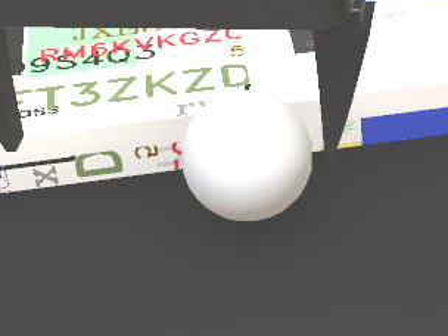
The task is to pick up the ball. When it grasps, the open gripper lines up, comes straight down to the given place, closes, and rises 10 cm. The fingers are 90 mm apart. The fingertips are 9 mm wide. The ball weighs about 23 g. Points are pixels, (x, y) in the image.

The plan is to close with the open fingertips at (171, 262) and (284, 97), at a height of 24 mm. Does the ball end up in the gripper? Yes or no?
Yes
